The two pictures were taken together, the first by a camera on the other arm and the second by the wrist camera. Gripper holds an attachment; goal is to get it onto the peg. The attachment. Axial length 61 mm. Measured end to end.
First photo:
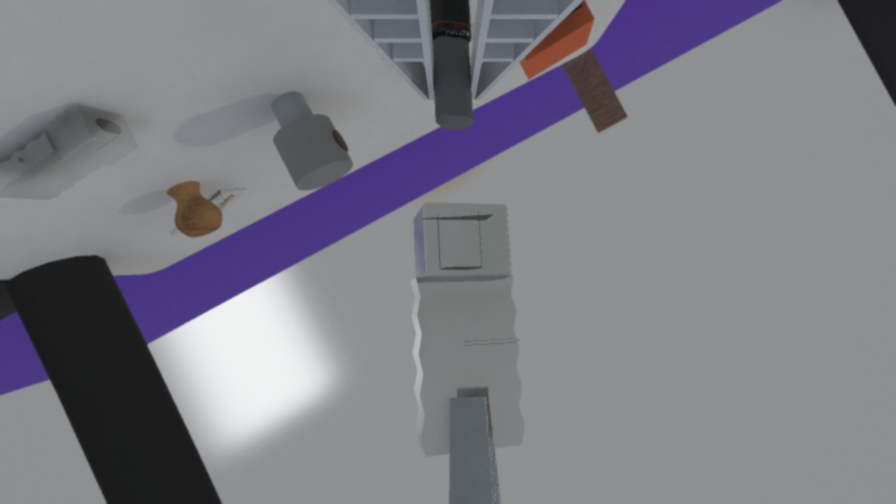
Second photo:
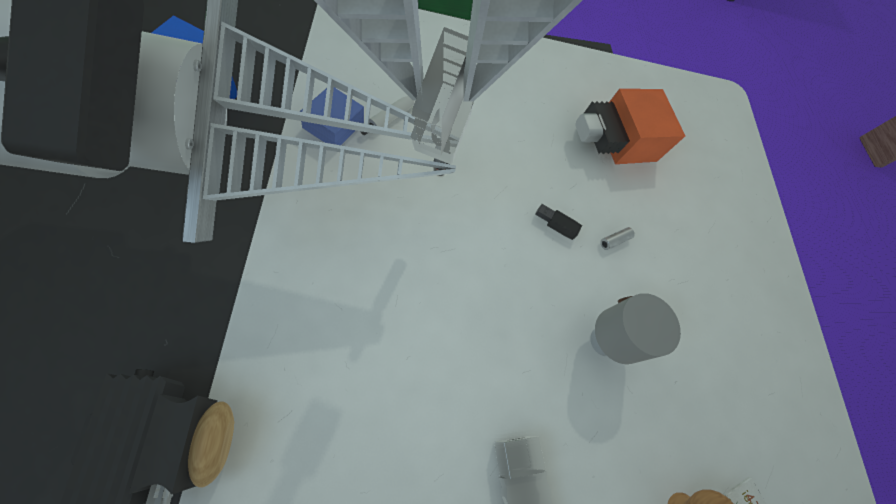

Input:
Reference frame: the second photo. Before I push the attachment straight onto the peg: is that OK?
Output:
Yes. It's lined up and straight, so slide it straight on.
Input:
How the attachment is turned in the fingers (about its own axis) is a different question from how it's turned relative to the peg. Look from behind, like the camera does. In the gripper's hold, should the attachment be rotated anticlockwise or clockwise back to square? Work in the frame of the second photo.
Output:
It should be rotated anticlockwise by 20.9 degrees.
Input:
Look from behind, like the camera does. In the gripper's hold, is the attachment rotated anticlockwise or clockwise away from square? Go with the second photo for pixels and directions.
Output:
It's rotated clockwise by 20.9 degrees.
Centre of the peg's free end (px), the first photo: (454, 126)
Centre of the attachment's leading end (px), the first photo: (458, 212)
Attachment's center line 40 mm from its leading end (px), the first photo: (465, 361)
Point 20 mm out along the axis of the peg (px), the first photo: (457, 193)
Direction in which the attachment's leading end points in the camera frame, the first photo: [-0.05, -0.98, 0.17]
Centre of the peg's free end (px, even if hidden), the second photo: (442, 146)
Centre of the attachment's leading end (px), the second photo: (441, 132)
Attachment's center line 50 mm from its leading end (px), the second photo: (442, 87)
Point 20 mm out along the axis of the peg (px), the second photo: (442, 135)
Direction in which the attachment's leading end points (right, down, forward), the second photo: [-0.02, -0.01, 1.00]
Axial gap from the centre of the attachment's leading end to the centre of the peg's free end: 25.3 mm
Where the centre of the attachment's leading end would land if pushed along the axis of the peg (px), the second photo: (441, 147)
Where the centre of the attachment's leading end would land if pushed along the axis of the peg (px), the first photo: (454, 126)
